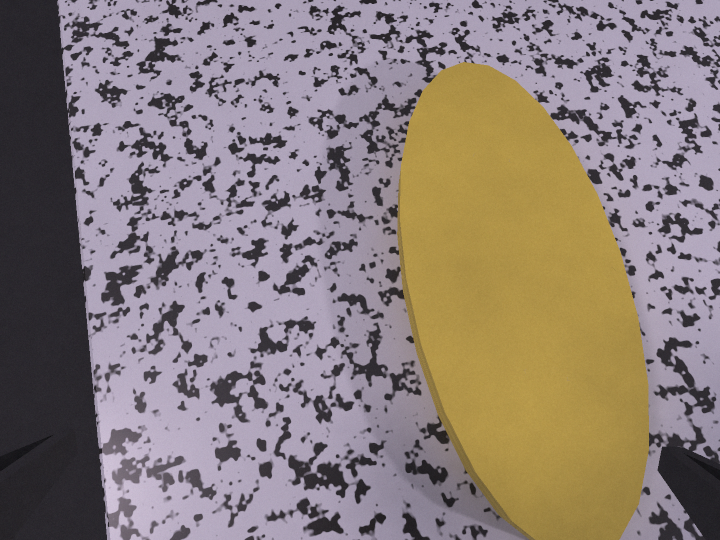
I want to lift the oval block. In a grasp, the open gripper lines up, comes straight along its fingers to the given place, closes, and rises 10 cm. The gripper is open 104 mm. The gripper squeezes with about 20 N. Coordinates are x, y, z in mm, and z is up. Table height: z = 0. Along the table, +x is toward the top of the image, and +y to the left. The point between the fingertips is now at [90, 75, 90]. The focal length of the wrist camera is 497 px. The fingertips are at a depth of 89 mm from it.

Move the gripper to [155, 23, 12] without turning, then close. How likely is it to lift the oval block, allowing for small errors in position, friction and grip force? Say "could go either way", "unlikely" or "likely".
likely

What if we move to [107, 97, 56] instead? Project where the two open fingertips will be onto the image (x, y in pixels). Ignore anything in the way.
[78, 374] and [485, 385]
